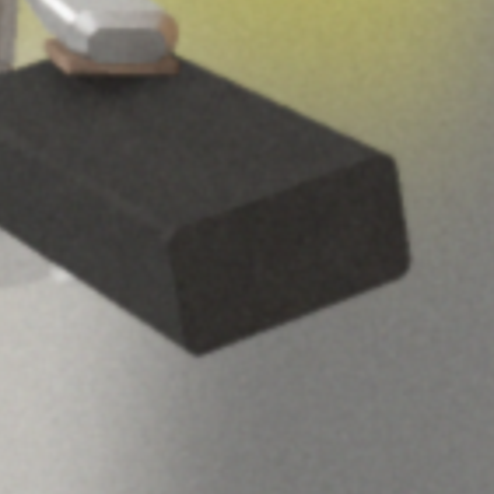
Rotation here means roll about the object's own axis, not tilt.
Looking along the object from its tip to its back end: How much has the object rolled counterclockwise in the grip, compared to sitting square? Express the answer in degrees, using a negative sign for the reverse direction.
15
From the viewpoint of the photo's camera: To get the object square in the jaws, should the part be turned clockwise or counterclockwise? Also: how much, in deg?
15° clockwise
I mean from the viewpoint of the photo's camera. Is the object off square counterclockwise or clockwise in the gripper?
Counterclockwise
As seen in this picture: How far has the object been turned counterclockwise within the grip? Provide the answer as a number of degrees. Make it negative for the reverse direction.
15
